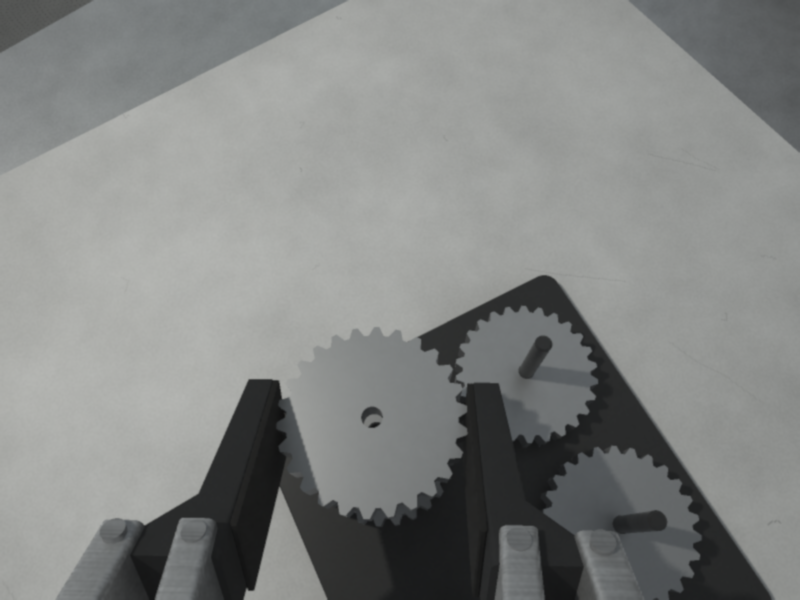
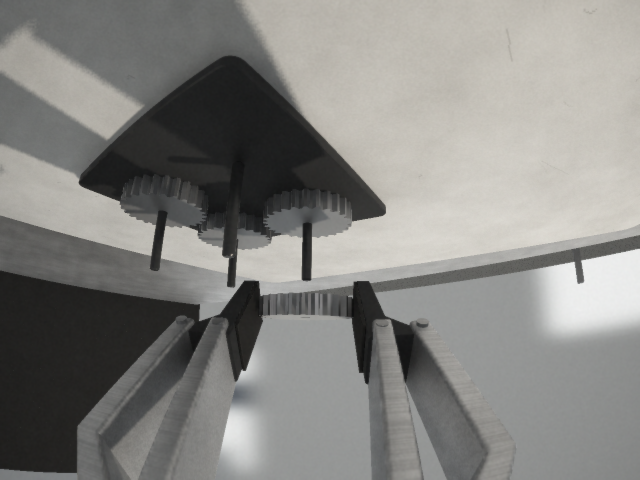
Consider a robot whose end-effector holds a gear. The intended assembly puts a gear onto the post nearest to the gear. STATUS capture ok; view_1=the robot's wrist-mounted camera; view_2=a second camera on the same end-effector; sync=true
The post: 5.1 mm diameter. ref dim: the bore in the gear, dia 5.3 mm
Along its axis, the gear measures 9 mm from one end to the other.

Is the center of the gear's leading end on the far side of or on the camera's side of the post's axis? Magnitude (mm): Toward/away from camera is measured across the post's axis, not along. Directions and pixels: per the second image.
0 mm

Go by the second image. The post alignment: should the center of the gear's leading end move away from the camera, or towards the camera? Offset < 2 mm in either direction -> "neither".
neither
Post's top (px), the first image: (376, 430)
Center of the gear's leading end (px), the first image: (374, 424)
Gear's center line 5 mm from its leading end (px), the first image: (373, 420)
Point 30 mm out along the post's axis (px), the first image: (368, 406)
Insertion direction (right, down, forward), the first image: [0.02, 0.38, 0.93]
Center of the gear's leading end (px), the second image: (306, 299)
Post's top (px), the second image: (306, 280)
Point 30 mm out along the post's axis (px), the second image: (306, 341)
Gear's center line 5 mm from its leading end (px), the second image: (306, 309)
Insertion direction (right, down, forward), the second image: [0.00, -0.97, 0.26]
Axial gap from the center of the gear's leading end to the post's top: 9 mm
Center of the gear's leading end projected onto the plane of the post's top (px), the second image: (306, 280)
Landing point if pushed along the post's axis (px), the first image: (376, 431)
